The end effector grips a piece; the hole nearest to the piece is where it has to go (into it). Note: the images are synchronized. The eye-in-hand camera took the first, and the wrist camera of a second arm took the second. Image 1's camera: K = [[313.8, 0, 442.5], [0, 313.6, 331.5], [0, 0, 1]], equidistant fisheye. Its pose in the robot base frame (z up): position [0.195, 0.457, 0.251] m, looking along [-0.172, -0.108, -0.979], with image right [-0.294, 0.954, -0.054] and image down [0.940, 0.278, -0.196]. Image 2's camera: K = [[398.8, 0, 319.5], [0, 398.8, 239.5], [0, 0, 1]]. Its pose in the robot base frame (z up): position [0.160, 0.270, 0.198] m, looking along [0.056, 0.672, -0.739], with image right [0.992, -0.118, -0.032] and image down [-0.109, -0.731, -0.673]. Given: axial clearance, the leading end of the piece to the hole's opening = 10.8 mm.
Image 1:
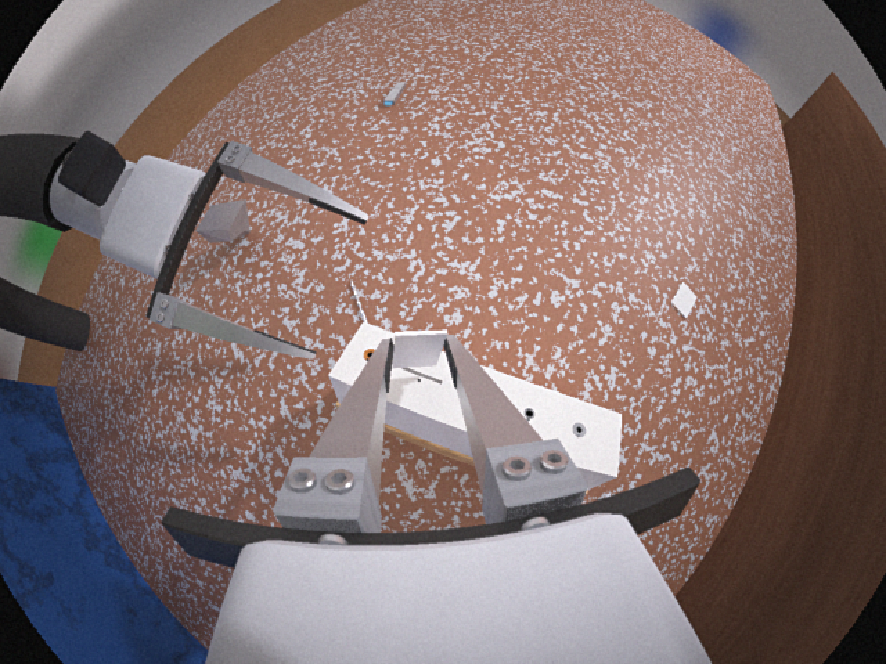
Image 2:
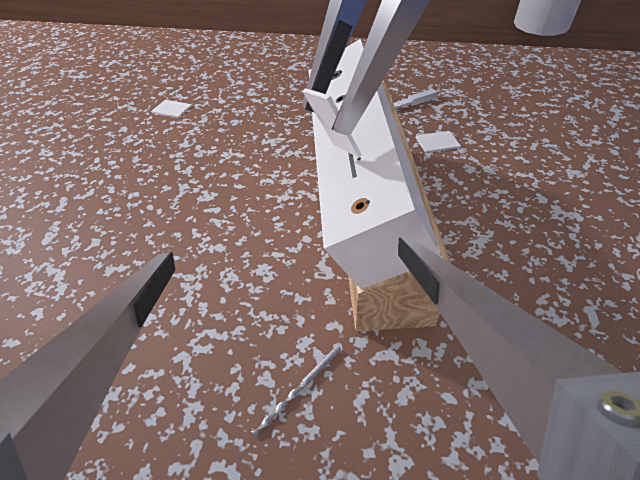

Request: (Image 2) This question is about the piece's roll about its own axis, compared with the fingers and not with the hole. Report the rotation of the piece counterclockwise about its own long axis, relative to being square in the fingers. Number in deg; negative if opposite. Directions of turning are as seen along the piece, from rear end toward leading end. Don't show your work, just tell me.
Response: 4

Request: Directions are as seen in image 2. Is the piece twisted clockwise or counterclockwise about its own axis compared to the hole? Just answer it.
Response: Counterclockwise

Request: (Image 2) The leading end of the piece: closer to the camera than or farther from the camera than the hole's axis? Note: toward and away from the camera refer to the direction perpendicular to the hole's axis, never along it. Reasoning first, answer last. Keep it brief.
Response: Image 2: leading end at (347, 150), hole at (352, 162)
Image 1: leading end at (414, 365), hole at (422, 375)
Let g be the gap along the axis, d the offset away from image 2's camera, and s the offset to the right in image 2
s ≈ 1.4 mm
In image 2 it looks 6.2 mm out along the axis: 0.82 g + 0.58 d = 6.2
In image 1 it looks -4.7 mm across the axis (right is positive): 1.0 d - 0.04 s = -4.7
Solving: g = 10.8 mm, d = -4.6 mm
Answer: Closer

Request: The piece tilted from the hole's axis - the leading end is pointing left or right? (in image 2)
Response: Left
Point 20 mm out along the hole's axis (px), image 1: (424, 355)
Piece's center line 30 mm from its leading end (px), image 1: (420, 335)
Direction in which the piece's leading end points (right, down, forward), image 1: [-0.18, 0.55, 0.81]
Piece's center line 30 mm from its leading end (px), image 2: (317, 97)
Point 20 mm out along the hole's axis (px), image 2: (333, 133)
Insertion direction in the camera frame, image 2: [0.50, 0.56, 0.66]
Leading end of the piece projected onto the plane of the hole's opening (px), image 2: (357, 165)
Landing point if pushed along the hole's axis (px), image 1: (413, 375)
